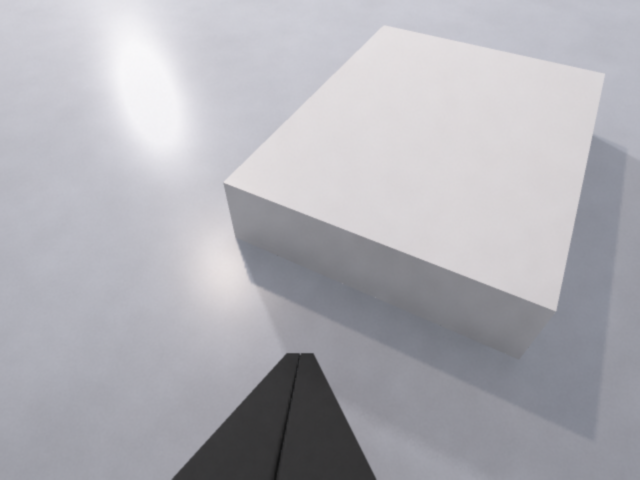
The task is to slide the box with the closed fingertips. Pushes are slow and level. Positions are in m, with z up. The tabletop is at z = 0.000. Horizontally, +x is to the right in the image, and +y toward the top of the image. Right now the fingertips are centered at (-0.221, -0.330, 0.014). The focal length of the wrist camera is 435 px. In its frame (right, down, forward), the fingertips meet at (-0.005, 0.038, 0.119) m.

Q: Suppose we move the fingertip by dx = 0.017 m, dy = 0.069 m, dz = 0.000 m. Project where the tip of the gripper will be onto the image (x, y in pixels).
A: (351, 202)

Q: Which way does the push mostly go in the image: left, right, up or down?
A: up

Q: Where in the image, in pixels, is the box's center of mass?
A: (434, 149)

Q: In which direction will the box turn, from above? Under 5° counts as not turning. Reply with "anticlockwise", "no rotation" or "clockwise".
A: clockwise

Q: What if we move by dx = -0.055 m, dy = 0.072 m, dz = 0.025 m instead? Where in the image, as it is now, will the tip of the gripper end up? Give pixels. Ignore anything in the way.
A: (141, 141)

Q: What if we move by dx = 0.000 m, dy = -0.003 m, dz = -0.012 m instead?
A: (301, 405)

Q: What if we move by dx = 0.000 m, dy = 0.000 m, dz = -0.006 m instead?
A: (301, 386)

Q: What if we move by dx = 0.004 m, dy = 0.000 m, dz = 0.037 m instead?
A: (315, 304)
